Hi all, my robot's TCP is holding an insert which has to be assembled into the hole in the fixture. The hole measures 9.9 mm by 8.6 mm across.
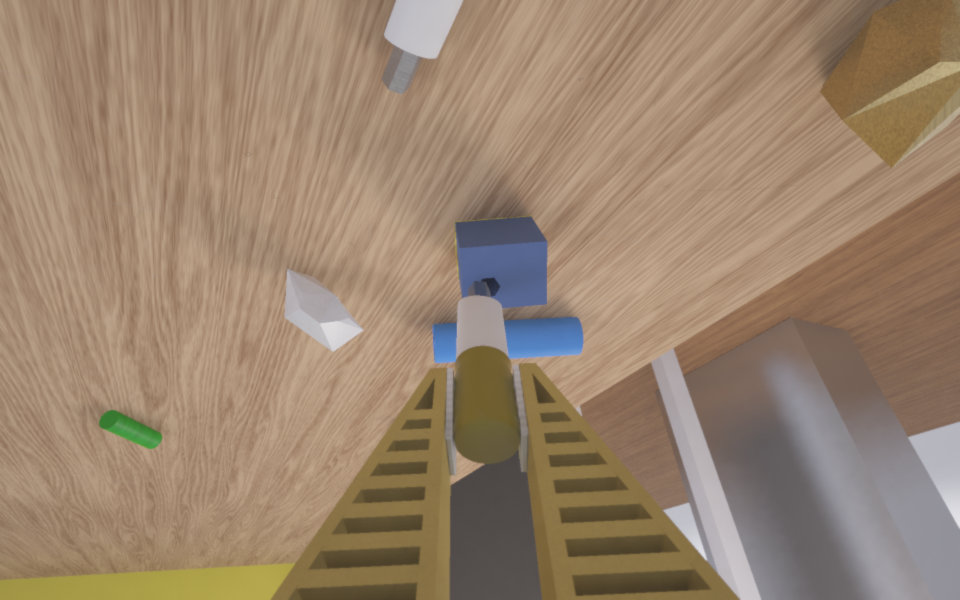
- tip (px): (478, 289)
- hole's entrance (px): (488, 287)
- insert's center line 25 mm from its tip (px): (480, 318)
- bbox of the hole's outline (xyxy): [477, 277, 499, 296]
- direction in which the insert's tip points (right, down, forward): [-0.01, -0.43, 0.90]
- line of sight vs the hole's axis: 26°
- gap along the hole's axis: 1.2 mm
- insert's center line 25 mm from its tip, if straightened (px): (485, 318)
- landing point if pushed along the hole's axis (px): (478, 288)
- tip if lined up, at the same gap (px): (489, 288)

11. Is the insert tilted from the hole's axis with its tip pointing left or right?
right

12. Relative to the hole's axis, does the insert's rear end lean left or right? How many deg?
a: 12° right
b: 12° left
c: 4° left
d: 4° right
c

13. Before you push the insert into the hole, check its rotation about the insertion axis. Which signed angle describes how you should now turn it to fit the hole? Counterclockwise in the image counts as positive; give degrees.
+9°

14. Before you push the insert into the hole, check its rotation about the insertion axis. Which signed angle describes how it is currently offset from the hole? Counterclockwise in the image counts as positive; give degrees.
-9°
